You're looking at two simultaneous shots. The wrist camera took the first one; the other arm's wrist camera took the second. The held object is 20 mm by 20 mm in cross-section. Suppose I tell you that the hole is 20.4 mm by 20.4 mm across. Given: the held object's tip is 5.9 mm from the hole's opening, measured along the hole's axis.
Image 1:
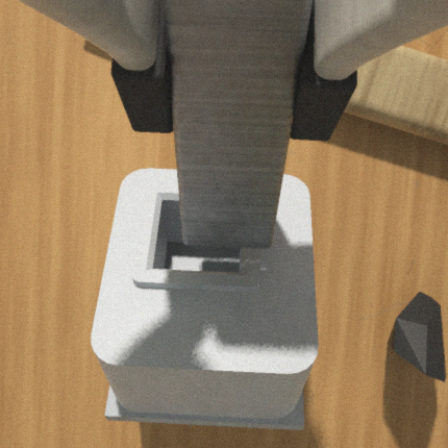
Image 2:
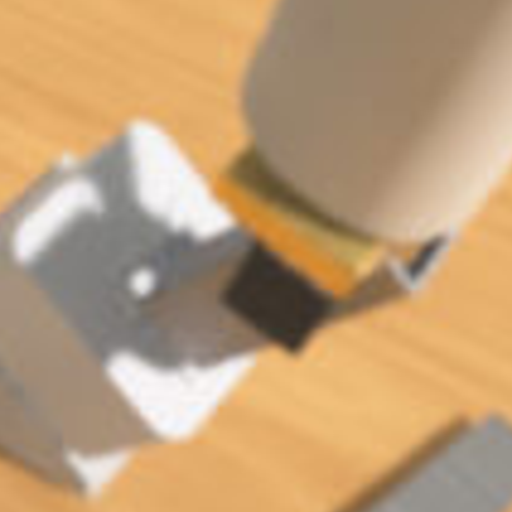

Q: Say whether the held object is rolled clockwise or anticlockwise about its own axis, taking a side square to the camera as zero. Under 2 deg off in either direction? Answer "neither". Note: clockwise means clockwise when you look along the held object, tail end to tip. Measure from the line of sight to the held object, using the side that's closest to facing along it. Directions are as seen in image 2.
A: anticlockwise
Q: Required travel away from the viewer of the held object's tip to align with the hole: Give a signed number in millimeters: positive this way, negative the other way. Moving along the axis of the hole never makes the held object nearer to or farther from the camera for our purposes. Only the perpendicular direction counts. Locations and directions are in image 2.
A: 5.7
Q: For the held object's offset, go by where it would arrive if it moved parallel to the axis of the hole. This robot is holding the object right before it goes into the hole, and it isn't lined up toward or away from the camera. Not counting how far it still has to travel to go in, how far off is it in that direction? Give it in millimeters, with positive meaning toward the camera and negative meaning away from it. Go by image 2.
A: +5.7 mm
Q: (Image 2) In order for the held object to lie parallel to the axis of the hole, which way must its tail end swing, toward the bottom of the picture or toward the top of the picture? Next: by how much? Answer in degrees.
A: 0 deg
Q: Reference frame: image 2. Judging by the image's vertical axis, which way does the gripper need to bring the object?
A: Up
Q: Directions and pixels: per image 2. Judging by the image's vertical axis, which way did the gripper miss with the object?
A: Down
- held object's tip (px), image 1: [228, 211]
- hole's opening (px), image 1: [199, 231]
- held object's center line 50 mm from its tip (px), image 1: [236, 11]
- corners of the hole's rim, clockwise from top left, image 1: [161, 196], [243, 200], [241, 269], [152, 265]
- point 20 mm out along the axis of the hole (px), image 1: [197, 175]
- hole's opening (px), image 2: [191, 288]
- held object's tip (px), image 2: [196, 307]
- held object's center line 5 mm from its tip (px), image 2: [210, 301]
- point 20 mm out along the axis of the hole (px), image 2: [249, 262]
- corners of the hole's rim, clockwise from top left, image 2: [188, 222], [246, 295], [194, 355], [133, 280]
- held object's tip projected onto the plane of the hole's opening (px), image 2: [179, 314]
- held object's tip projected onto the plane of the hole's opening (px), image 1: [227, 226]
